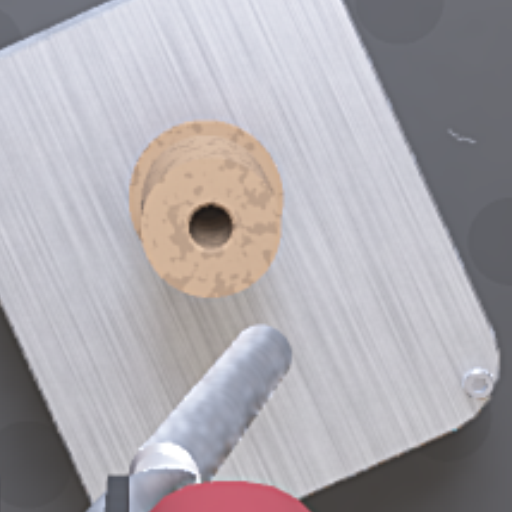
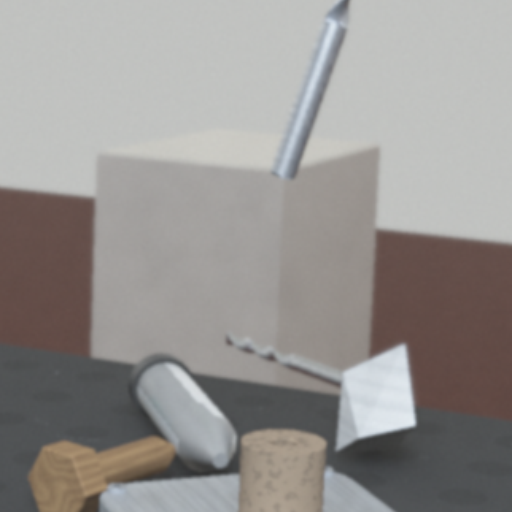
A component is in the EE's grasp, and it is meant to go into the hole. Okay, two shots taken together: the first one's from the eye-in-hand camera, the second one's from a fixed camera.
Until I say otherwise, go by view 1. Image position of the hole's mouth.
(210, 227)

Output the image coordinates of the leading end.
(264, 352)

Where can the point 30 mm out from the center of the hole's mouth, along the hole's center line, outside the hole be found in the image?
(219, 279)

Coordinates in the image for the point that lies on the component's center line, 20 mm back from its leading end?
(214, 416)

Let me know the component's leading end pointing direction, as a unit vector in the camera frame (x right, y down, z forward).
[0.29, -0.02, 0.96]

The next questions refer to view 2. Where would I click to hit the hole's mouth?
(283, 441)

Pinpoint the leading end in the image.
(281, 176)

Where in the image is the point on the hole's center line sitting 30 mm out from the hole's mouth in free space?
(289, 313)

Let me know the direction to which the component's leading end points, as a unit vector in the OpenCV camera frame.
[-0.33, 0.93, 0.15]

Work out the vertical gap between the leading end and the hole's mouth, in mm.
60.9

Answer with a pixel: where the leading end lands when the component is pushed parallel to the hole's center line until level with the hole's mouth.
(269, 441)

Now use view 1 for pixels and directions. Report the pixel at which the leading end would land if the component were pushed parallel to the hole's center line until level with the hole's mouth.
(234, 226)

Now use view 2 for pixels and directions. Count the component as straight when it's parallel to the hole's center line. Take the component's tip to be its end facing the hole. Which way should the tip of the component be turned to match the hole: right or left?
Right

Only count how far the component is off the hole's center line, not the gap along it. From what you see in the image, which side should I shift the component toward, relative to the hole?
The right

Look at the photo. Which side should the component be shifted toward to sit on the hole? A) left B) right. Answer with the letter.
B
